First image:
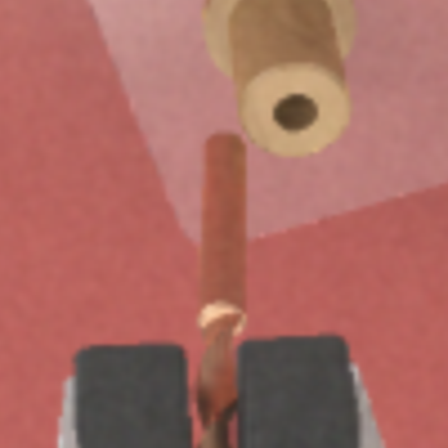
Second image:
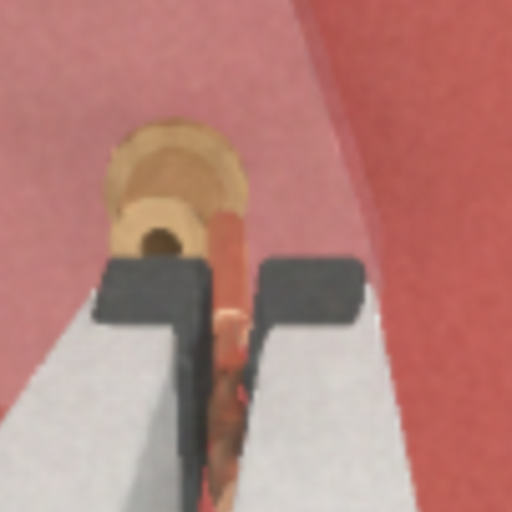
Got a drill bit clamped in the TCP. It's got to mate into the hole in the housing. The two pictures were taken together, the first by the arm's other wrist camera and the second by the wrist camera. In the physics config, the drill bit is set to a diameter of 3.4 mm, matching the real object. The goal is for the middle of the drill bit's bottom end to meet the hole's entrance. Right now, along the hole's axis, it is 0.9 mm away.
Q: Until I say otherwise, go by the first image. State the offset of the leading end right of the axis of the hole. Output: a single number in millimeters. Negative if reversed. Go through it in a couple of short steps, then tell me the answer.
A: Leading end at (225,146), hole at (295,113)
Gap along the axis ≈ 0.9 mm
Pushed straight in, it lands at (224,140)
Its miss has a component of 73.9 px left
Scale that way ≈ 12.56 px/mm
Offset = 73.9 / 12.56 = 5.9 mm
Answer: -5.9
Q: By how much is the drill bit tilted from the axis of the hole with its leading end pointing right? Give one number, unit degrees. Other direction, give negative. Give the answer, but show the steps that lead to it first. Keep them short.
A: Leading end at (225,146)
30 mm back along its center line: (219,401)
If it were straight, that would be at (254,399)
The difference has a component of 34.7 px left
At about 14.82 px/mm, that's 34.7 / 14.82 = 2.3 mm
Its tail end leans asin(2.3 / 30) = 4° that way, so its leading end points right
Answer: +4
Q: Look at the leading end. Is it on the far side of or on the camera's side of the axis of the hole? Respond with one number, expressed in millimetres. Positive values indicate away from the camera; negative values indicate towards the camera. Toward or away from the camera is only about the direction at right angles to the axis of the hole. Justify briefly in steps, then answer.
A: The first image: leading end at (225,146), hole at (295,113)
The second image: leading end at (225,226), hole at (160,248)
Let g be the gap along the axis, d the offset away from the first image's camera, and s the offset to the right in the first image
s ≈ -5.9 mm
In the first image it looks 1.7 mm out along the axis: 0.56 g + 0.83 d + 0.03 s = 1.7
In the second image it looks -3.1 mm out along the axis: 0.38 g - 0.86 d + 0.35 s = -3.1
Solving: g = 0.9 mm, d = 1.6 mm
Answer: +1.6
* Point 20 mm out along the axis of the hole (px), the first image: (322,269)
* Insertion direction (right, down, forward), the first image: [-0.05, -0.58, 0.81]
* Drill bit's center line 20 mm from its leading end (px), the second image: (228,320)
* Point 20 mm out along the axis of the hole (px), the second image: (135,343)
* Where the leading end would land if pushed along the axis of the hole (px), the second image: (226,223)
